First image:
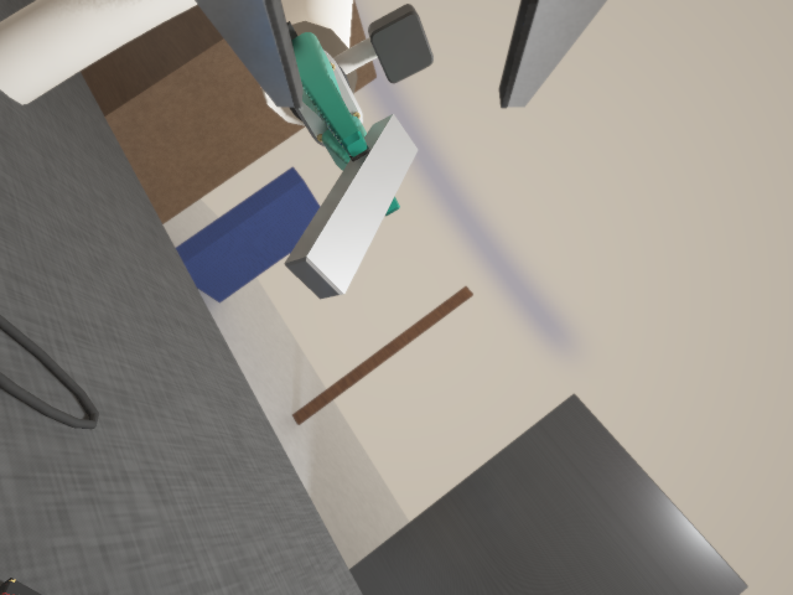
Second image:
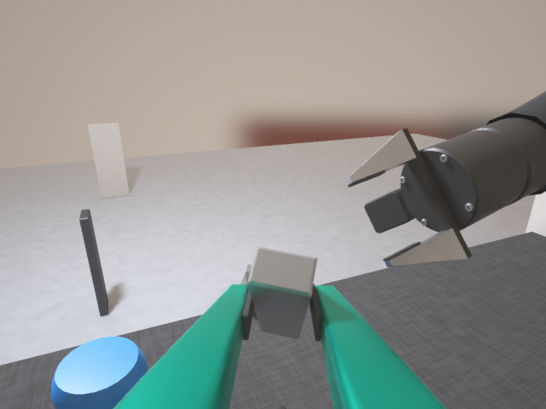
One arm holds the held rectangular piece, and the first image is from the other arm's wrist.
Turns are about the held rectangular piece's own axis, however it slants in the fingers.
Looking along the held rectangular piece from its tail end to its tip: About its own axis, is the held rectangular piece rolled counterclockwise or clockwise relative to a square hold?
Clockwise

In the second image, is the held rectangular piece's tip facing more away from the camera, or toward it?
Away

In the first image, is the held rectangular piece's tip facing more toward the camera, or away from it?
Toward
